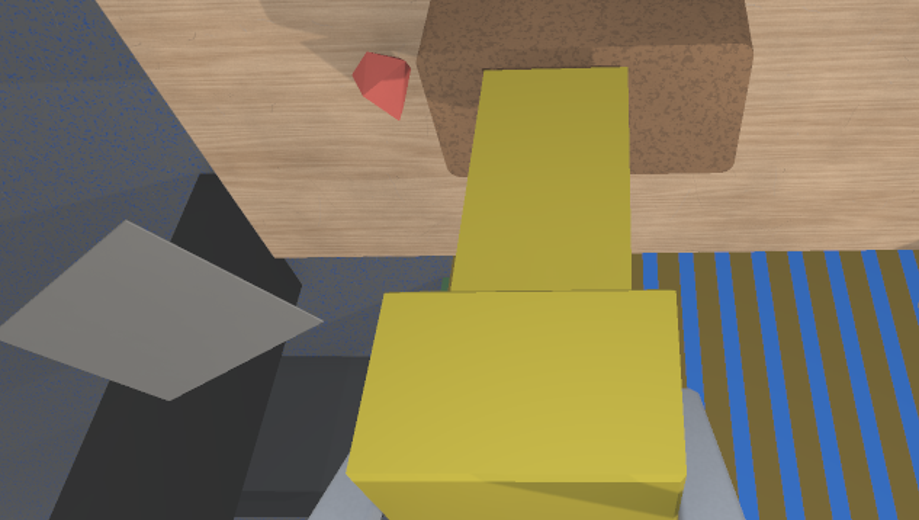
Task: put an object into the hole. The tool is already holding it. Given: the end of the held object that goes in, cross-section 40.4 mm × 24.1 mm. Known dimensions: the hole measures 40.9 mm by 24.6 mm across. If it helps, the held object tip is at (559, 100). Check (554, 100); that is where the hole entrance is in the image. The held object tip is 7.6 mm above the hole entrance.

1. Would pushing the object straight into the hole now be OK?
Not yet. Move the object 1.5 mm to the left and 6.5 mm further from the camera. Then guide it straight in.

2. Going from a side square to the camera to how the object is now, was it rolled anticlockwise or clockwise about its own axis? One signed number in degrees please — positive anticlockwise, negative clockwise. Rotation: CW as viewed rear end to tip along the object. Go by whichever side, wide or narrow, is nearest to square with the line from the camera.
+7.3
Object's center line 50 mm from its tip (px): (551, 231)
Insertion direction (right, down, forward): [0.02, -0.84, 0.54]
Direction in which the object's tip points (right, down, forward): [0.02, -0.84, 0.54]
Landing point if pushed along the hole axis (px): (560, 83)
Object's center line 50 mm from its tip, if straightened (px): (551, 231)
